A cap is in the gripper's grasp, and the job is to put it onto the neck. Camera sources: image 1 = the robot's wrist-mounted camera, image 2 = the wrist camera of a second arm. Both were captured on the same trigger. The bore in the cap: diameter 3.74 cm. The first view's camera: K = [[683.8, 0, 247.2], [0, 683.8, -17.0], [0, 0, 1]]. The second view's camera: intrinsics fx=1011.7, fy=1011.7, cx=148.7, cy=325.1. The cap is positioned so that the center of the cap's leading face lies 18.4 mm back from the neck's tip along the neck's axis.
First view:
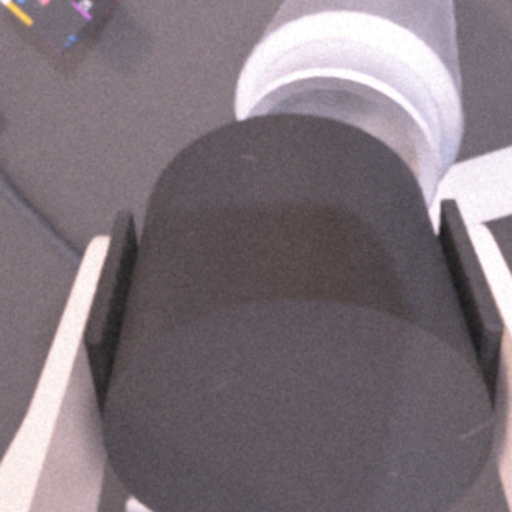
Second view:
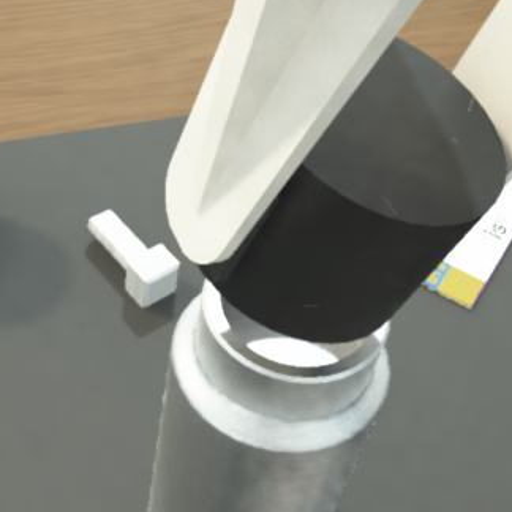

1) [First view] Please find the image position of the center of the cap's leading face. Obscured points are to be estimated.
(286, 229)
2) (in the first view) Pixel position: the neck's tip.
(332, 166)
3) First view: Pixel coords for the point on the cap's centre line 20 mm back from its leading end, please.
(292, 349)
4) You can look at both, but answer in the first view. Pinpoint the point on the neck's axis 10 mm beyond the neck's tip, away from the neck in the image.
(323, 200)
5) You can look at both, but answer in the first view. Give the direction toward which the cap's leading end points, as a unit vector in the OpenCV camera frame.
[0.01, -0.40, 0.91]
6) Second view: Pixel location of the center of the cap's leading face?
(293, 242)
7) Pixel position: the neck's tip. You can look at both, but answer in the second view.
(296, 302)
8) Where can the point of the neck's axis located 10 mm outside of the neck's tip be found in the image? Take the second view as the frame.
(307, 267)
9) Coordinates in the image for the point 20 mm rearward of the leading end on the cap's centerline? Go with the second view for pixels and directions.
(348, 165)
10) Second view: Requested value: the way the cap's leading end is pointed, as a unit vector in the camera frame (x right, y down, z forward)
[-0.32, 0.55, 0.77]
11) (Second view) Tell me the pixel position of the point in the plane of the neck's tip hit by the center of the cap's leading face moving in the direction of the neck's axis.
(276, 308)
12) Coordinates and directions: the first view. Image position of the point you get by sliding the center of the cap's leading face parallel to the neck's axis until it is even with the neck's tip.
(307, 164)
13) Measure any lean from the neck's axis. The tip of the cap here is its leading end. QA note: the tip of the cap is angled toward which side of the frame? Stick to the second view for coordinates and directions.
Left
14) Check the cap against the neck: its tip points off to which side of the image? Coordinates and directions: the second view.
Left
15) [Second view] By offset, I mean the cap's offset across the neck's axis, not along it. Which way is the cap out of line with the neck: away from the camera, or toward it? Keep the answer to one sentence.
It is out of line toward the camera.
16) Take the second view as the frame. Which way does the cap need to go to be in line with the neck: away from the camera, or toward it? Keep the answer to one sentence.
It needs to go away from the camera.
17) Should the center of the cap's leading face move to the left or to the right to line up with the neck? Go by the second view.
Right
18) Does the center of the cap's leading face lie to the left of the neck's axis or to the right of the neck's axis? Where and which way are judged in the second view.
Left
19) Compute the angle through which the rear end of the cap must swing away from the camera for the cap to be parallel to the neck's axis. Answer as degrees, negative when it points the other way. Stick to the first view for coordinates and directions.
-4
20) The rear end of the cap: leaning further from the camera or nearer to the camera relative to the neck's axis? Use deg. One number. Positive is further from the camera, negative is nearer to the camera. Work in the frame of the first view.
+4
